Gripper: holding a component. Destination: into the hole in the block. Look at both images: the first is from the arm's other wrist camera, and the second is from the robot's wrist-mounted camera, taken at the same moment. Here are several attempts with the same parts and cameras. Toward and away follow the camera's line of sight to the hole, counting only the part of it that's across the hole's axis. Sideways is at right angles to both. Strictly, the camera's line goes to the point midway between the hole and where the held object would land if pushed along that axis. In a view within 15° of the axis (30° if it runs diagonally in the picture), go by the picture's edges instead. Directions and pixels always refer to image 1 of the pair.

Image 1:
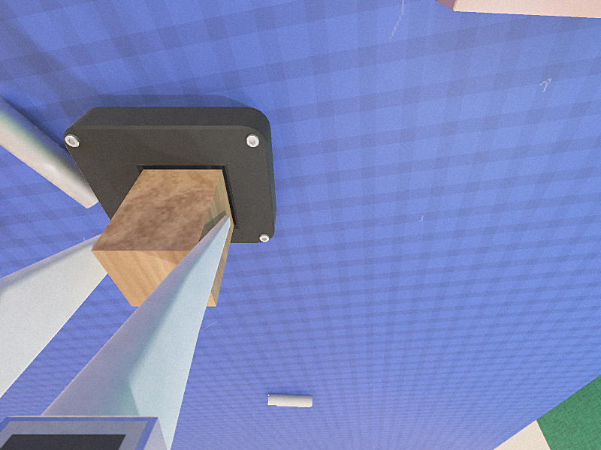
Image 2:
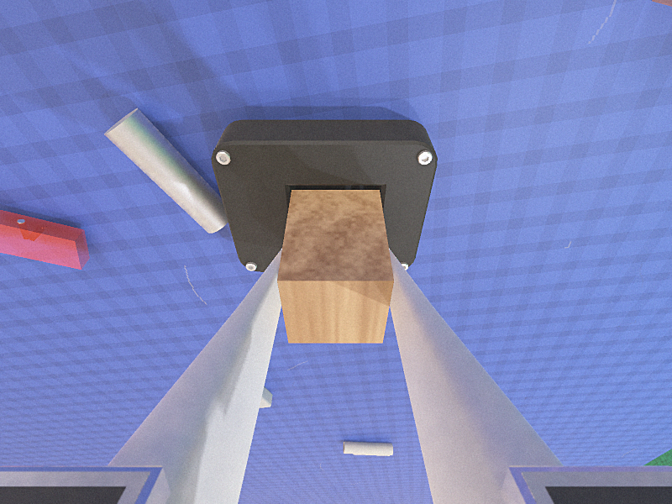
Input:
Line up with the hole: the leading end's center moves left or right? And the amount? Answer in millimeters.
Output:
0.0 mm
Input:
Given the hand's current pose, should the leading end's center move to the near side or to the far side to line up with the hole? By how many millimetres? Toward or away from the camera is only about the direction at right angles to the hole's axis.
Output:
0.0 mm
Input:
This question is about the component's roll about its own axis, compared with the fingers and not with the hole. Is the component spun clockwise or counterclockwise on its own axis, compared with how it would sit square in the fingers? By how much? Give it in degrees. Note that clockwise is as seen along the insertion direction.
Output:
0 degrees
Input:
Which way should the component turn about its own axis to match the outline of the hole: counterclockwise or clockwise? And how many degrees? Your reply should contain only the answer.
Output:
0 degrees
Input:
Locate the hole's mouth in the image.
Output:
(192, 199)

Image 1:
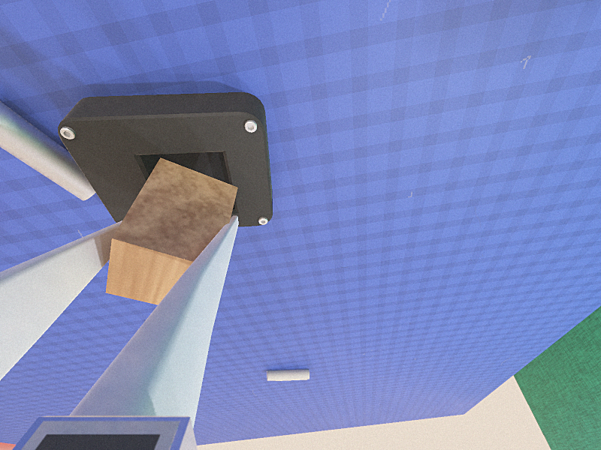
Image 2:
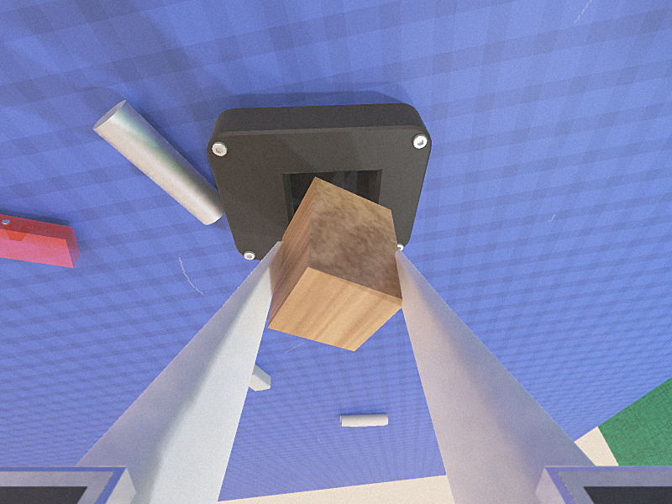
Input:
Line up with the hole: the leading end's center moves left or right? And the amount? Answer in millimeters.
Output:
1.4 mm left
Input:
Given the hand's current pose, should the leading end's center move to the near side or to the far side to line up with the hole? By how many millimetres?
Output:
2.2 mm to the near side
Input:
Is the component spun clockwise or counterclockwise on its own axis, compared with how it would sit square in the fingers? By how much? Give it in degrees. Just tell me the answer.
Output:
27 degrees clockwise
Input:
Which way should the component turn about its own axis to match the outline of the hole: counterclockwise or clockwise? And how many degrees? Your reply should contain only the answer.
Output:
27 degrees counterclockwise
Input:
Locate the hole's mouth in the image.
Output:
(191, 187)

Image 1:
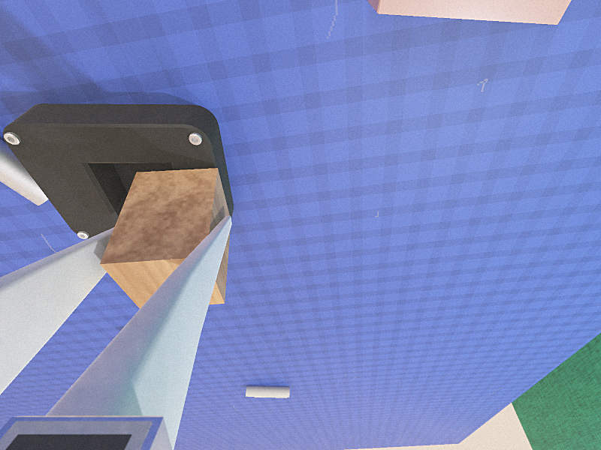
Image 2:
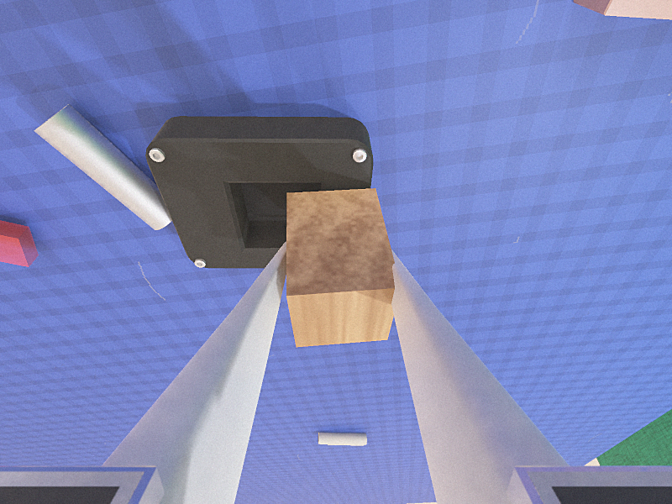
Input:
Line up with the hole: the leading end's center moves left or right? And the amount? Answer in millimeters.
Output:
18.0 mm left
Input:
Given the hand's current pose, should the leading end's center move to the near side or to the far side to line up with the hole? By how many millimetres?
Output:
12.3 mm to the far side
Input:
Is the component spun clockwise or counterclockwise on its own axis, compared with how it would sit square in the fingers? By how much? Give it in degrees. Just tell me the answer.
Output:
0 degrees
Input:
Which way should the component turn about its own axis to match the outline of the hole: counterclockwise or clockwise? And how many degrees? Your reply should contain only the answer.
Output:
1 degree clockwise
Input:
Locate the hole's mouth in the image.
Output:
(142, 196)

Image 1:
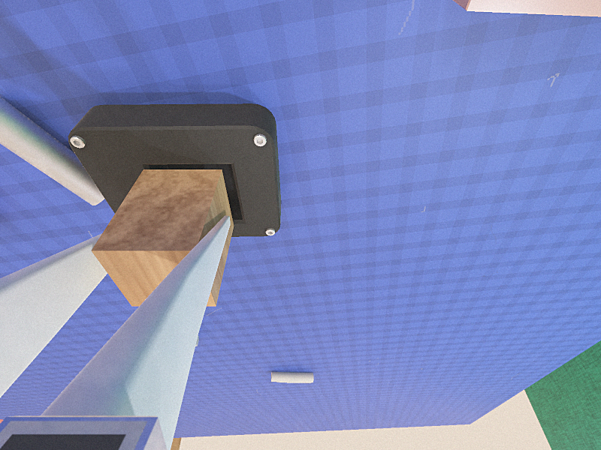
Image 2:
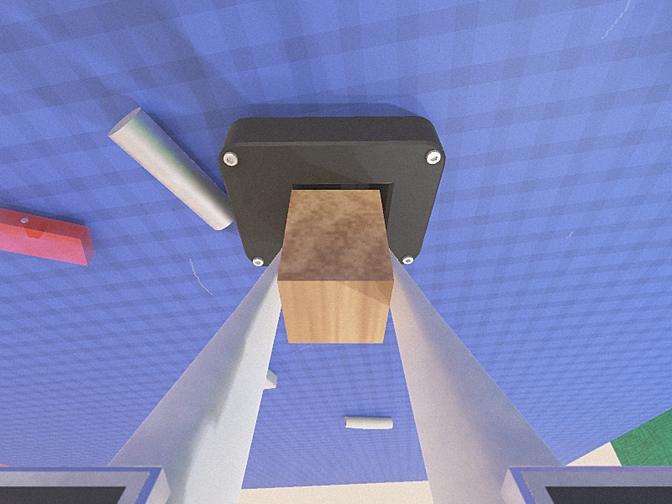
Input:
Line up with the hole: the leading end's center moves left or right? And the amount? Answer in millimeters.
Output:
2.5 mm right
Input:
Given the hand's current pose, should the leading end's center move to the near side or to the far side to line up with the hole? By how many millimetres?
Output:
1.5 mm to the near side
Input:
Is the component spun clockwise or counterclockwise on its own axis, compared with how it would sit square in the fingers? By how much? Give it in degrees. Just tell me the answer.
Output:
0 degrees
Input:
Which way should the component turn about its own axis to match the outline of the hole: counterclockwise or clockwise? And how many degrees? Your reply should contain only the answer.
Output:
0 degrees
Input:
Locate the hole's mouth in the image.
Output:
(199, 196)

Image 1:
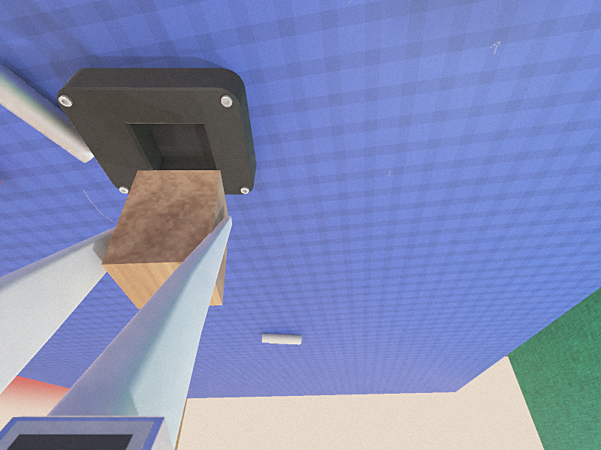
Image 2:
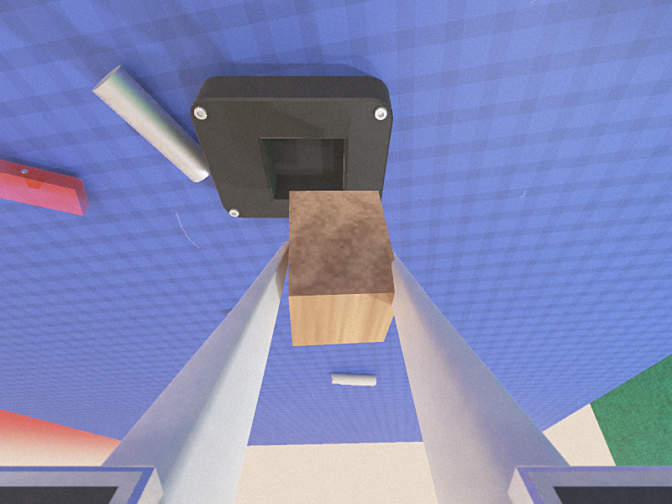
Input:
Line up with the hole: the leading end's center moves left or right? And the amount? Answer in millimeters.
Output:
10.9 mm left
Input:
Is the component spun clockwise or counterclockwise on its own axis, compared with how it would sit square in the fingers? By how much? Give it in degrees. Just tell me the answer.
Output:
3 degrees clockwise
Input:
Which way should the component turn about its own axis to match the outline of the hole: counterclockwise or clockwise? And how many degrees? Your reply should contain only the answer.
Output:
4 degrees counterclockwise
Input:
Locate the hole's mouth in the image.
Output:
(177, 155)
